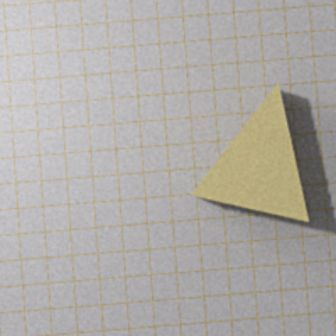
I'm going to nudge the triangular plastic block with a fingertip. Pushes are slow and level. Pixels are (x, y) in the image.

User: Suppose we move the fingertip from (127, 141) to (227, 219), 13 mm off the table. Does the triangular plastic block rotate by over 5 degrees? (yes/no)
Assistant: yes
